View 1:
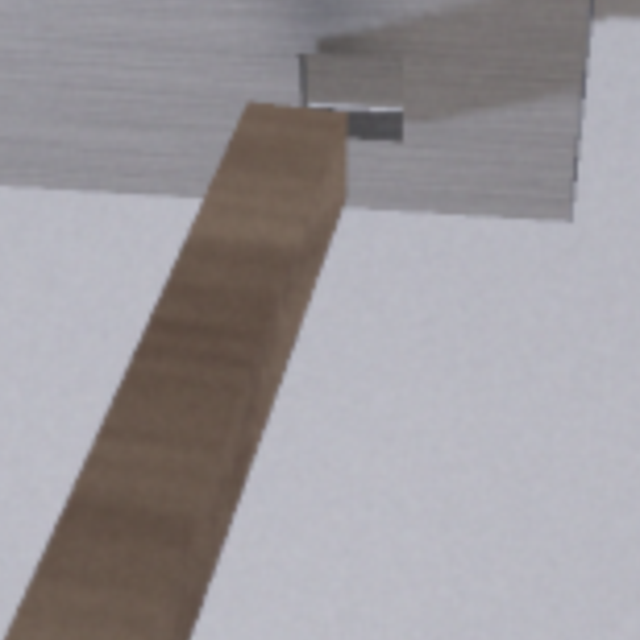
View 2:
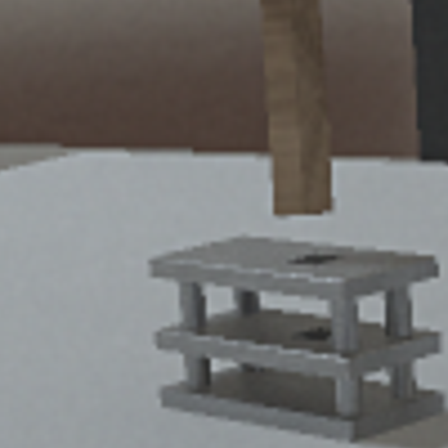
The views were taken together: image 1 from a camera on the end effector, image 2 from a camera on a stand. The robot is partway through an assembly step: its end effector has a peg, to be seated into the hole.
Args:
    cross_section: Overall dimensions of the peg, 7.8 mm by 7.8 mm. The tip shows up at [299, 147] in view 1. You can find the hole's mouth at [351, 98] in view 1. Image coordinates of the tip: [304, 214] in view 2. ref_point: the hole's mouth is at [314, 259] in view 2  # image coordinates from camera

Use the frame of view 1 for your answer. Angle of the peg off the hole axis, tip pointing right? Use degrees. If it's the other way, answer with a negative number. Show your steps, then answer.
Tip at [299, 147]
30 mm back along its center line: [198, 399]
If it were straight, that would be at [239, 431]
The difference has a component of 46.2 px left
At about 14.98 px/mm, that's 46.2 / 14.98 = 3.1 mm
Its tail end leans asin(3.1 / 30) = 6° that way, so its tip points right
=> 6
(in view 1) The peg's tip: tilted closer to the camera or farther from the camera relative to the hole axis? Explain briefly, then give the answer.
Tip at [299, 147]
30 mm back along its center line: [198, 399]
If it were straight, that would be at [239, 431]
The difference has a component of 21.1 px closer to the camera
At about 9.6 px/mm, that's 21.1 / 9.6 = 2.2 mm
Its tail end leans asin(2.2 / 30) = 4° that way, so its tip points farther from the camera
=> farther
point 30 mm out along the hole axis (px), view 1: [303, 360]
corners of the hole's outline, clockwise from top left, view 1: [297, 52], [403, 58], [403, 142], [302, 135]
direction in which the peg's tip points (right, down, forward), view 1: [0.18, -0.69, 0.70]
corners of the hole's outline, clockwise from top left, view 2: [282, 261], [314, 253], [347, 257], [315, 265]
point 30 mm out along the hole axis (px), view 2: [304, 98]
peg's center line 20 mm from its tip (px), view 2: [297, 107]
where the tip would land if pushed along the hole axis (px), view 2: [306, 257]
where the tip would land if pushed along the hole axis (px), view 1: [312, 84]
